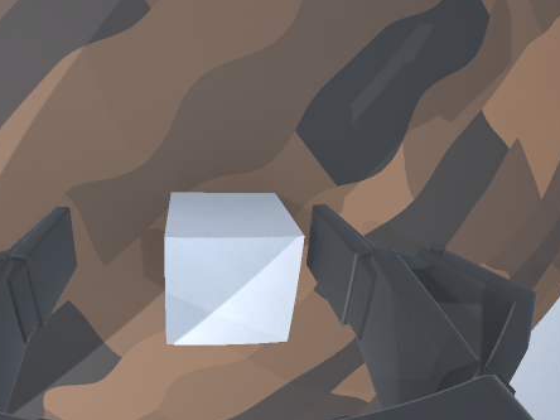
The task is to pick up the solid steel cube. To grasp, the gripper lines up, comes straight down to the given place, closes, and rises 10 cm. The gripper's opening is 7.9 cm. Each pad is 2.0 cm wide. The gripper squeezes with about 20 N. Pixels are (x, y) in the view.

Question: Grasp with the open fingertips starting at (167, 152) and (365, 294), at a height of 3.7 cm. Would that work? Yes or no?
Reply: No
